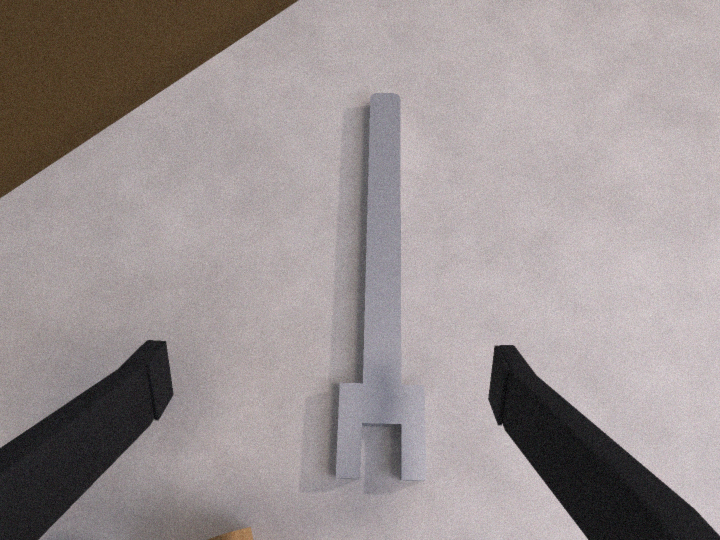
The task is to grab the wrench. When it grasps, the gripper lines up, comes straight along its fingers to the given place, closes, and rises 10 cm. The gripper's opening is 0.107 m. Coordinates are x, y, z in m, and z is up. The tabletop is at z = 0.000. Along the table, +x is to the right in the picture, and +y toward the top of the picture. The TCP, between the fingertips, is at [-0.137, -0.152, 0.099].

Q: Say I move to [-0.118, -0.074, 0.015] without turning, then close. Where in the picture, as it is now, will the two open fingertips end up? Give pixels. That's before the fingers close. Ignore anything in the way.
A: [279, 261] and [477, 263]

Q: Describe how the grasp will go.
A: It's held firmly, and lifts cleanly.

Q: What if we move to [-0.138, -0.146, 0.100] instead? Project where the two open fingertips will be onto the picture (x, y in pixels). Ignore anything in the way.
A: [169, 348] and [487, 353]

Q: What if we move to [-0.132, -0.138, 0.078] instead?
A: [208, 342] and [489, 346]

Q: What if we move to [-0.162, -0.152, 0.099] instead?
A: [96, 368] and [417, 372]

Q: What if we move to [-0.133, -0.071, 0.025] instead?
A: [247, 246] and [450, 249]
